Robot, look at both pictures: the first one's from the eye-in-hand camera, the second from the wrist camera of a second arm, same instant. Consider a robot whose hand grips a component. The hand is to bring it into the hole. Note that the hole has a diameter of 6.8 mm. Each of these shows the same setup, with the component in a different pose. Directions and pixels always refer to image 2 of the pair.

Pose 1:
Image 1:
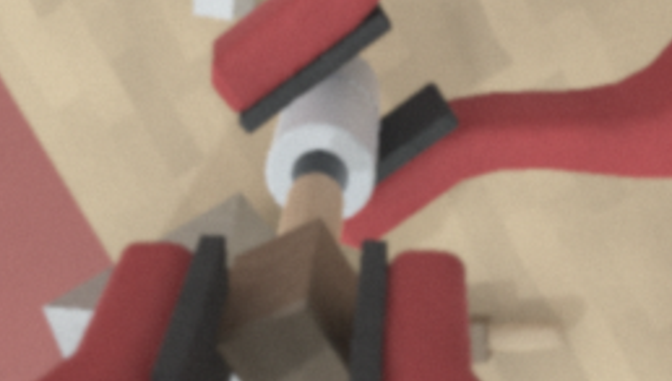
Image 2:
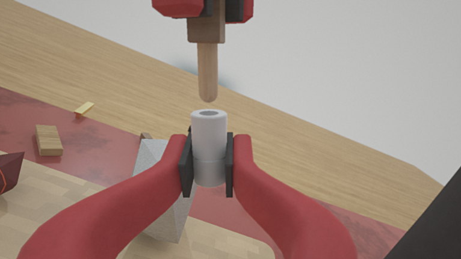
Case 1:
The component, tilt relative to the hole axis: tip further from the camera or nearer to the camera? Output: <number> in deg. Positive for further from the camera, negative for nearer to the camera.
0

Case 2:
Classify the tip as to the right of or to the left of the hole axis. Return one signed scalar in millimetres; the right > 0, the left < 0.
0.0

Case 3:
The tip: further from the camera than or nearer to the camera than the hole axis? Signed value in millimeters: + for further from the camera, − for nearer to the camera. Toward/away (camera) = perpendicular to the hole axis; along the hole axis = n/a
0.0

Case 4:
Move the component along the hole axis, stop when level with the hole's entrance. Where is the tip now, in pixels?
(208, 113)

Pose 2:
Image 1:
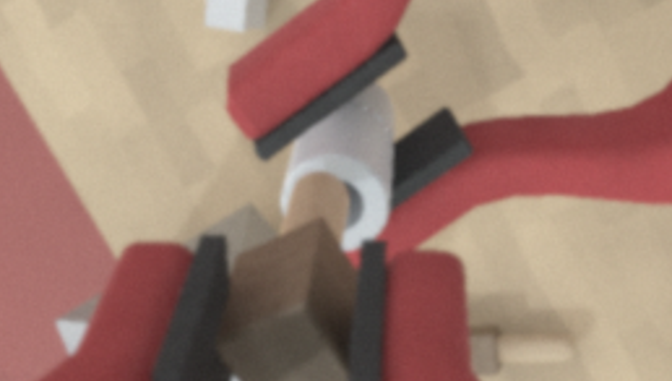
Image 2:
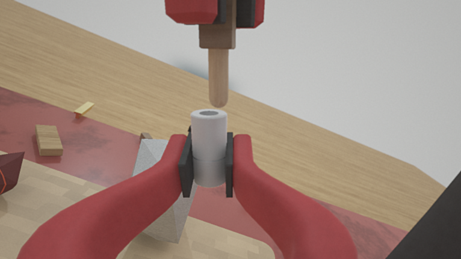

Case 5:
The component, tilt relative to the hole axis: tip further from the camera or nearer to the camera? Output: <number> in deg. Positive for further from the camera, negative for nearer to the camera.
-1

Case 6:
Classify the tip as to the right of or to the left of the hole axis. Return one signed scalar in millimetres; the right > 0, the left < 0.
3.4

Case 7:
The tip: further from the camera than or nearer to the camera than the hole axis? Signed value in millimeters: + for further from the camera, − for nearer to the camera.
-1.2

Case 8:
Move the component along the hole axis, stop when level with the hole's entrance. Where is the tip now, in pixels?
(218, 113)

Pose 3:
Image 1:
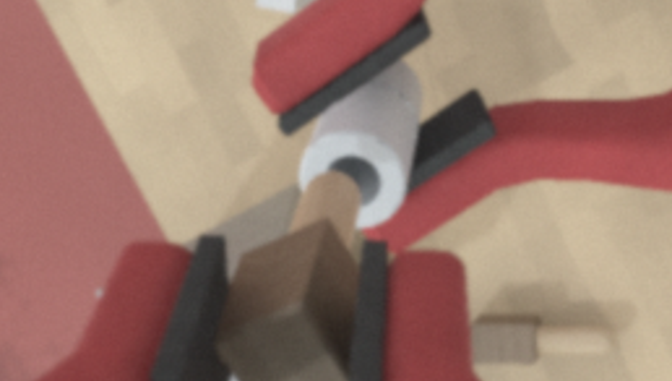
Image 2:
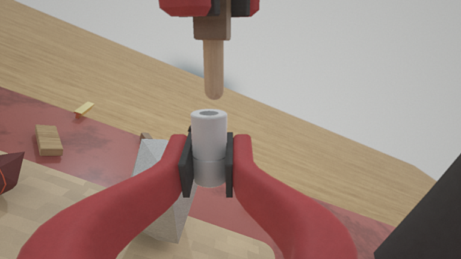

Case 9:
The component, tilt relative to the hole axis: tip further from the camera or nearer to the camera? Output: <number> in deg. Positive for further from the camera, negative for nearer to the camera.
0

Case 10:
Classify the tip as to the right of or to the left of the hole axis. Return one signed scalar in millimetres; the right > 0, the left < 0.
2.0

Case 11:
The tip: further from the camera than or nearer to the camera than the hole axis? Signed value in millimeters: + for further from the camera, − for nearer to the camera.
0.0

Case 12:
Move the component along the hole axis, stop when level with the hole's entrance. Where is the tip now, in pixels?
(214, 113)

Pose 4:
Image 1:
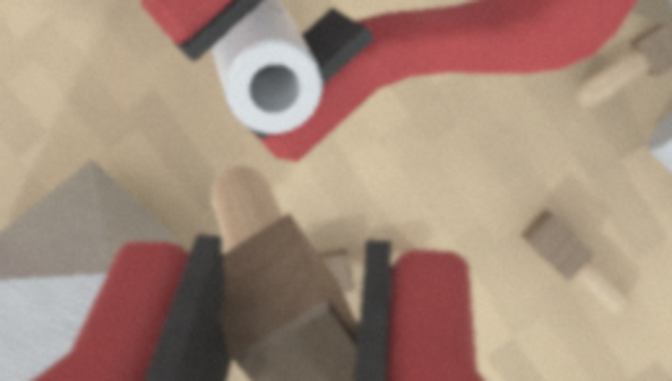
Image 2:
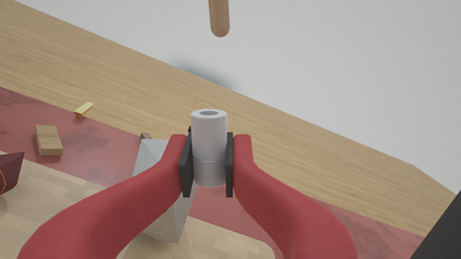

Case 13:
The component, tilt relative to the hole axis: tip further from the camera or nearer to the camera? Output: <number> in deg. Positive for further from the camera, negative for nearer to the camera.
1

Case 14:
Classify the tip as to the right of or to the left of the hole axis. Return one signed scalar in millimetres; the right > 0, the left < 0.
4.4

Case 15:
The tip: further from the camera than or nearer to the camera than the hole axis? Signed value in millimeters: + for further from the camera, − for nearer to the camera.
6.9

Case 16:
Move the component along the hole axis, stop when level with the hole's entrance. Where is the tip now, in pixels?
(221, 108)
